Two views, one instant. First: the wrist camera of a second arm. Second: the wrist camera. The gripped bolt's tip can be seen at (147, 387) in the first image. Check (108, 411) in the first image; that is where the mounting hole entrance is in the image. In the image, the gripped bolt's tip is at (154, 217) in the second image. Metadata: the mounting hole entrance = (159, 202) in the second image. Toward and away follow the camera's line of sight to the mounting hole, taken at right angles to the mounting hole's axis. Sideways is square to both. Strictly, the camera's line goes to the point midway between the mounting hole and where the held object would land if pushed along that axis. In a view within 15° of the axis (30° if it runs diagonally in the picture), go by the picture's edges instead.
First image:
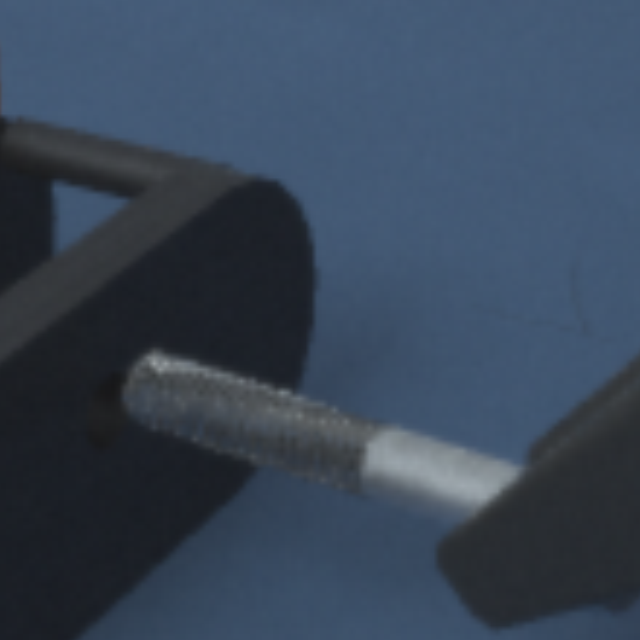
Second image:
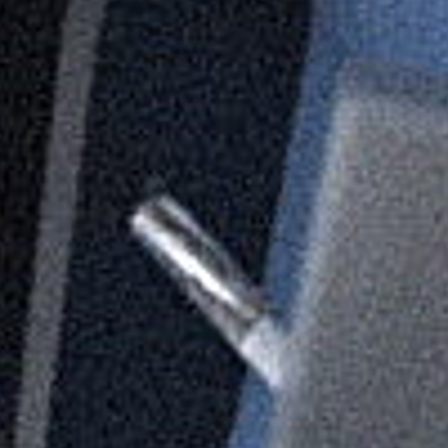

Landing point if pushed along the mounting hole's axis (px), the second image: (136, 204)
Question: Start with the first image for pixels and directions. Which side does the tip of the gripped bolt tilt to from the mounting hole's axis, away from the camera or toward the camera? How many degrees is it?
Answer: 8.3 degrees away
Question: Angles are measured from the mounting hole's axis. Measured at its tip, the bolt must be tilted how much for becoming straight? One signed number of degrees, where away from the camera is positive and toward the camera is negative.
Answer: -8.3°
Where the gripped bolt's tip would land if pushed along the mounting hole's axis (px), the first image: (107, 376)
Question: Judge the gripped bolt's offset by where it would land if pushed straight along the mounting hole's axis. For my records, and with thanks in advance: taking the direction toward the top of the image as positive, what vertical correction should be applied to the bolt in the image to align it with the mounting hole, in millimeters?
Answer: -3 mm
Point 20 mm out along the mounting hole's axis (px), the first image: (326, 471)
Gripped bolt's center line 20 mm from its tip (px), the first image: (348, 452)
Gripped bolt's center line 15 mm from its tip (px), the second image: (224, 293)
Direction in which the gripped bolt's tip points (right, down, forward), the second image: [-0.57, -0.60, 0.56]
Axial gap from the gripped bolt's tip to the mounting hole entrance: 4 mm
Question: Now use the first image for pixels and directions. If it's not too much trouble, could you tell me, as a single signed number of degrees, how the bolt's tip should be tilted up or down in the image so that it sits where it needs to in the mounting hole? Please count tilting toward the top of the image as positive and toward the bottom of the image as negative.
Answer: -2.4°
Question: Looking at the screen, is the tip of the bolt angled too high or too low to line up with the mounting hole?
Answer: Too high
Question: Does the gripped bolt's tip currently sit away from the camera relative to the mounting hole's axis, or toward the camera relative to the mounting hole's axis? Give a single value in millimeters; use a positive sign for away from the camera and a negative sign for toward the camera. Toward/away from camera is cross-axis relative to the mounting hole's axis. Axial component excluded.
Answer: -2
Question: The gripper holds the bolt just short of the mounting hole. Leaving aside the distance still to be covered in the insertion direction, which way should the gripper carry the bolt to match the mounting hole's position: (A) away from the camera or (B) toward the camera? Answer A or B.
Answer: A
